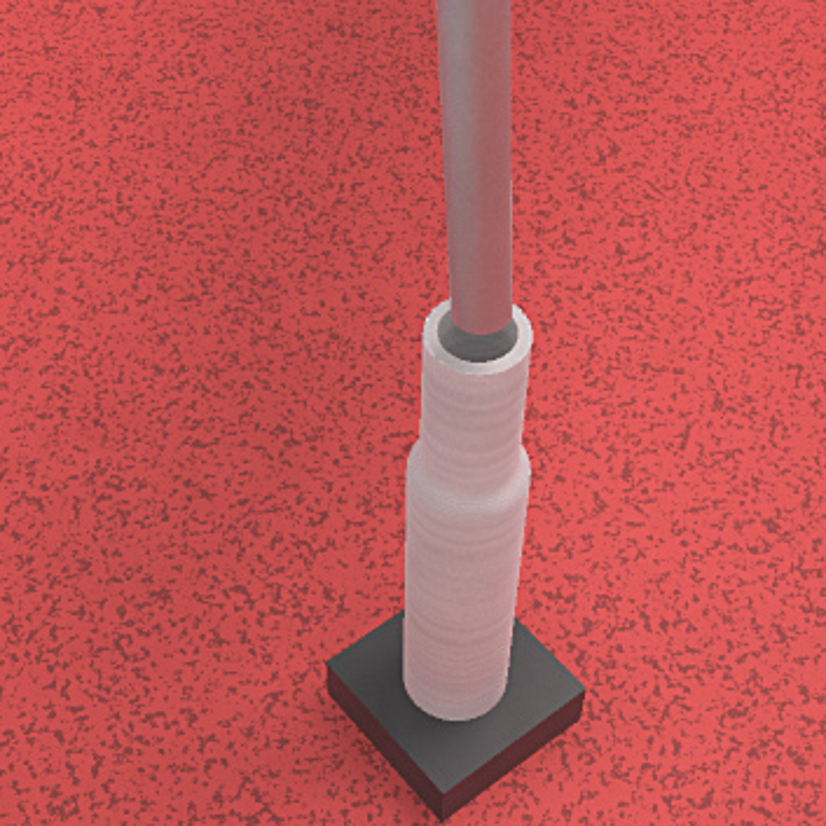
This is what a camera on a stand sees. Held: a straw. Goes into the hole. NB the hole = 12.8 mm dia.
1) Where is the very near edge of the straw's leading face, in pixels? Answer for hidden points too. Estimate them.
(479, 334)
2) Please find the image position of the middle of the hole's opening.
(477, 331)
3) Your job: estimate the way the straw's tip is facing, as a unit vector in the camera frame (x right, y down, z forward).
[0.09, 0.61, 0.79]
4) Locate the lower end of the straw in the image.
(481, 311)
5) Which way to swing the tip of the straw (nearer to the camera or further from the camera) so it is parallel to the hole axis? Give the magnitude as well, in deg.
0°
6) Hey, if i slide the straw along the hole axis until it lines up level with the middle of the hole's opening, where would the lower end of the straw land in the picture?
(478, 355)
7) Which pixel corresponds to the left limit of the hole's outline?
(437, 329)
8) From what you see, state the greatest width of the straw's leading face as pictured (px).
62
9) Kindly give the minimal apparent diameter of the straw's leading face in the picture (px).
45
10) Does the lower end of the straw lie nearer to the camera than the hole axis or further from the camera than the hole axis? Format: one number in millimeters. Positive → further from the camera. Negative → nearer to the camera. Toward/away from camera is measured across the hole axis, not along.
-5
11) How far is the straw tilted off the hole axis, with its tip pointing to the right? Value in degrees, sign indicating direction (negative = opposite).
4
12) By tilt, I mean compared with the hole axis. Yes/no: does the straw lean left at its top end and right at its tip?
yes
